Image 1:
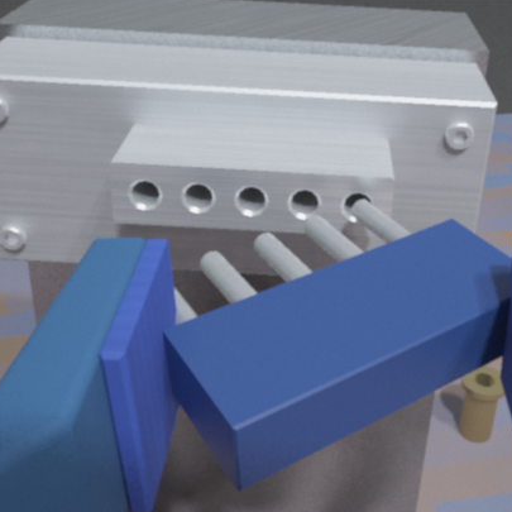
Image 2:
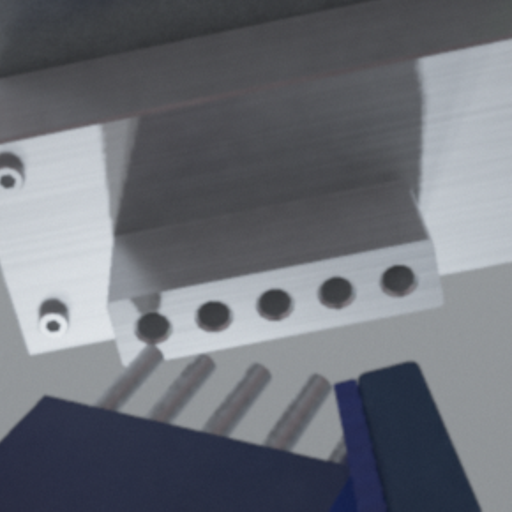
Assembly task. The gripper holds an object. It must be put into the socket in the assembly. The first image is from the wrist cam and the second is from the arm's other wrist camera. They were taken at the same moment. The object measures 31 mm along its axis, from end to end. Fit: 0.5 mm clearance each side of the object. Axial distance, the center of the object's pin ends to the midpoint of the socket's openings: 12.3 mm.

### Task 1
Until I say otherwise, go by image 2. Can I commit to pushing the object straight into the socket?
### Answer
No. Swing the object's back end 34° right, pivoting on its leading end. Turn it 4° clockwise, as seen from its back end. Shift the object 2.9 mm right. Then slide it straight in.
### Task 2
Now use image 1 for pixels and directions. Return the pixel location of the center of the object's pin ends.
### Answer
x=264, y=243
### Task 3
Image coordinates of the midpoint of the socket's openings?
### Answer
x=251, y=200
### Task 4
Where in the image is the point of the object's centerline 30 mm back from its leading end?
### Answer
x=400, y=373
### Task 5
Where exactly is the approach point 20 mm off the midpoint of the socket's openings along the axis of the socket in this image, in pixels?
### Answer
x=236, y=272
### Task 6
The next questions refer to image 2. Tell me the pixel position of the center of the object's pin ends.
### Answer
x=260, y=374
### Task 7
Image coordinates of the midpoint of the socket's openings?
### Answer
x=275, y=304
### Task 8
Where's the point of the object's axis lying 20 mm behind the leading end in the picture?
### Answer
x=165, y=499
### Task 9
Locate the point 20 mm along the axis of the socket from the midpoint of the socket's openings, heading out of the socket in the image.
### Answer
x=291, y=416
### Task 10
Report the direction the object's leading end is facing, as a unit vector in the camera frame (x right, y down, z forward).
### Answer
[0.54, -0.37, 0.75]
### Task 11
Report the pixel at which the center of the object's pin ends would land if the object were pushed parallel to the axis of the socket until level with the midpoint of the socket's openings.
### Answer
x=253, y=309
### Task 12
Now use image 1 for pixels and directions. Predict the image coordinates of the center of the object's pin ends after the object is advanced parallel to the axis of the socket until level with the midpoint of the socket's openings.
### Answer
x=270, y=201
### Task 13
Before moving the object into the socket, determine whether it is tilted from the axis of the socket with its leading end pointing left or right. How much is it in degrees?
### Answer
Left, 34°
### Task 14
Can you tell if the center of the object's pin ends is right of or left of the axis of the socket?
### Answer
Right
